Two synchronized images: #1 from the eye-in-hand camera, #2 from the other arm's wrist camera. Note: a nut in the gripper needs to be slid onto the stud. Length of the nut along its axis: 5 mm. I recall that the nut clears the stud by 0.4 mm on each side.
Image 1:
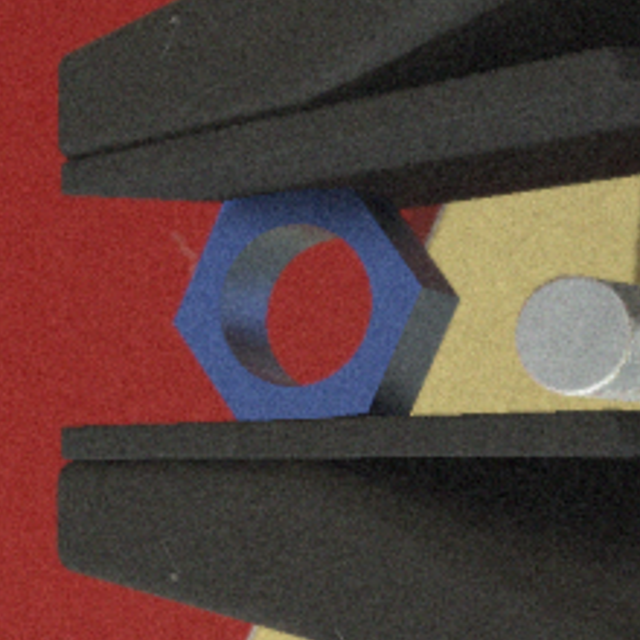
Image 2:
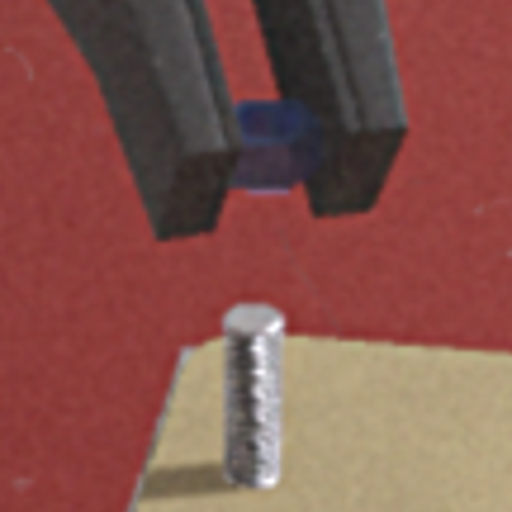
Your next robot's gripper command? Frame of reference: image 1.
Tilt the nut's rear end 2.7 deg toward the bottom of the picture, pivoting on its leading end. Move the nut 0.6 mm toward the top of the picture and 4.2 mm toward the viewer. Then guide it straight on.
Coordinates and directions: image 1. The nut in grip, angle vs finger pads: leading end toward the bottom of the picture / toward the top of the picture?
down
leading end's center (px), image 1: [339, 316]
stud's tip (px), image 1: [571, 334]
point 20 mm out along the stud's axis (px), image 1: [422, 314]
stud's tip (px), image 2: [253, 318]
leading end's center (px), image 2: [266, 169]
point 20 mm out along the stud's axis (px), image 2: [254, 139]
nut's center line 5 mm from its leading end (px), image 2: [264, 122]
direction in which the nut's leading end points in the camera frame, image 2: [0.05, 0.87, 0.50]
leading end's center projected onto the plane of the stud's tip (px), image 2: [264, 338]
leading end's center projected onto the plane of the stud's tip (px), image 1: [487, 335]
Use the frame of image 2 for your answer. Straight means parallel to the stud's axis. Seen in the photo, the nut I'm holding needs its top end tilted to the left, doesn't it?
No
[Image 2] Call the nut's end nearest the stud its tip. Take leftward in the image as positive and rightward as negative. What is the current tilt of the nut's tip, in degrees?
-2.7°
